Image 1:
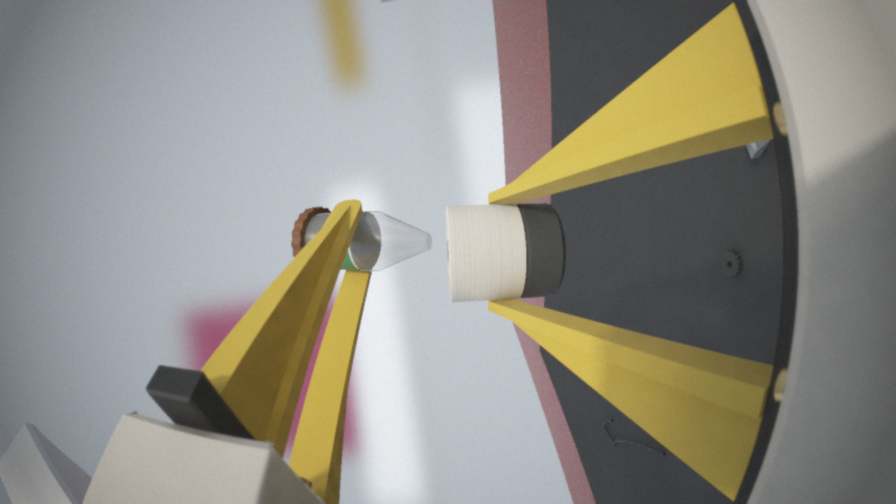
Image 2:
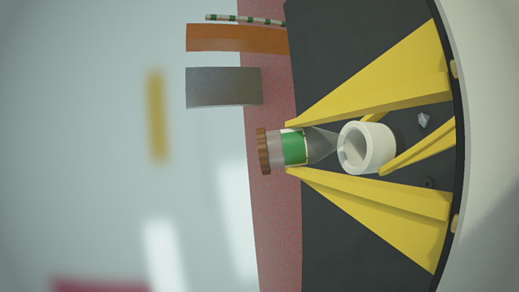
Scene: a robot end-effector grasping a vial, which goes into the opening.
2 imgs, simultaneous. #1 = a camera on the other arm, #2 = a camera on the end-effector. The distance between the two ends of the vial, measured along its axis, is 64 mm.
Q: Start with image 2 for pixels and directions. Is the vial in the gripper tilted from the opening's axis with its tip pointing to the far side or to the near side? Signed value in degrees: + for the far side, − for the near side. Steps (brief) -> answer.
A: If it were straight, the vial would be seen about 51° from end-on
It's seen about 70° from end-on
Its rear end leans 70 - 51 = 19° to the far side, so its tip points to the near side
Answer: -19
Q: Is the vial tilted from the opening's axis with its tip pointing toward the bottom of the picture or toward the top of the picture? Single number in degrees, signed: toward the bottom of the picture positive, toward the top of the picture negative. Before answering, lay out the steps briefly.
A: Tip at (343, 139)
50 mm back along its center line: (278, 149)
If it were straight, that would be at (282, 139)
The difference has a component of 10.2 px toward the bottom of the picture
At about 1.46 px/mm, that's 10.2 / 1.46 = 7.0 mm
Its rear end leans asin(7.0 / 50) = 8° that way, so its tip points toward the top of the picture
Answer: -8
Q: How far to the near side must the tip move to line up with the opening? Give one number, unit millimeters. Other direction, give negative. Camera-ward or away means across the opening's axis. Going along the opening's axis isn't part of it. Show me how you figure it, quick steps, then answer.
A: Image 2: tip at (343, 139), opening at (352, 147)
Image 1: tip at (429, 241), opening at (448, 254)
Let g be the gap along the axis, d the offset away from image 2's camera, and s the offset downward in image 2
s ≈ -6.0 mm
In image 2 it looks 6.7 mm out along the axis: 0.75 g + 0.66 d + 0.02 s = 6.7
In image 1 it looks 7.9 mm out along the axis: 1.0 g + 0.02 d + 0.01 s = 7.9
Solving: g = 7.9 mm, d = 1.3 mm
Answer: +1.3
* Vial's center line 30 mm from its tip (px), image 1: (368, 241)
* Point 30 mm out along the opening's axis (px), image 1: (379, 257)
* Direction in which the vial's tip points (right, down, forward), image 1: [0.94, 0.02, -0.33]
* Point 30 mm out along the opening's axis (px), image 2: (320, 148)
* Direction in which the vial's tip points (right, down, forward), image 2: [0.99, -0.14, -0.07]
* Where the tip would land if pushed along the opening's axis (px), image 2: (351, 140)
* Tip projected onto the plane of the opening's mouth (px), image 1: (447, 240)
